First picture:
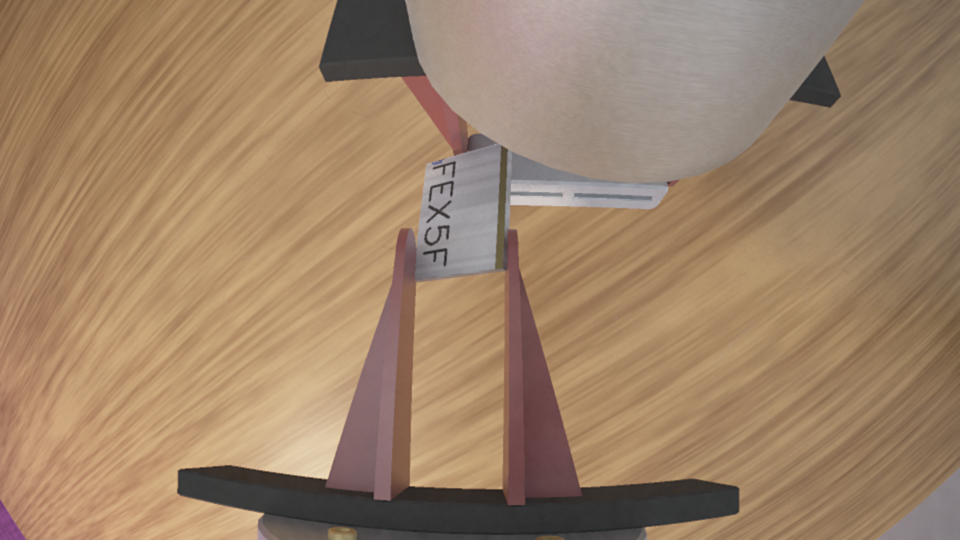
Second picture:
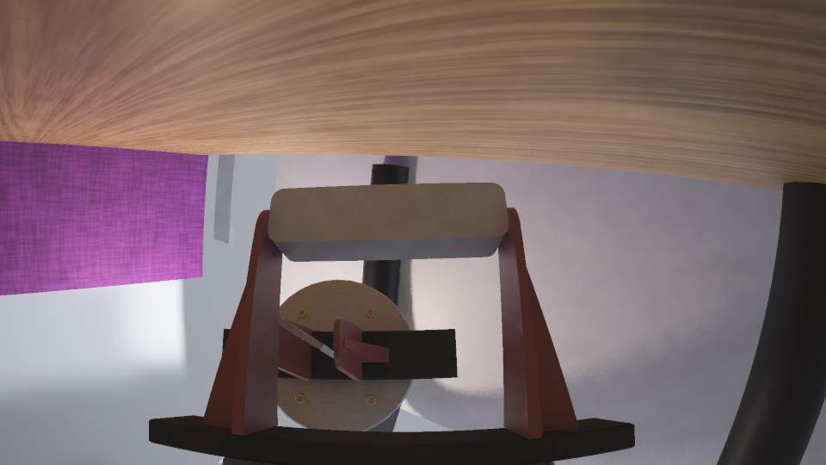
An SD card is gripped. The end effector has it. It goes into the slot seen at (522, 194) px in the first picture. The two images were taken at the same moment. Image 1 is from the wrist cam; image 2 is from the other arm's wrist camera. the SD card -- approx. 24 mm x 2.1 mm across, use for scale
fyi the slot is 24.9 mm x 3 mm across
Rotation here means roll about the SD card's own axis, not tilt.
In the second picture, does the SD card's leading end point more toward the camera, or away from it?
toward
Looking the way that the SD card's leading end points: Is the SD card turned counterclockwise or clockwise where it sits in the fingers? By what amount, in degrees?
30.5° counterclockwise
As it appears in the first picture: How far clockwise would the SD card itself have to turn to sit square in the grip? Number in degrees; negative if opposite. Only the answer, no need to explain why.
30.5
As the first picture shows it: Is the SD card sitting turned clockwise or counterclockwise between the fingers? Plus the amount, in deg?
30.5° counterclockwise
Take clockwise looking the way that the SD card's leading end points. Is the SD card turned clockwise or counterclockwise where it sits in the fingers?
counterclockwise
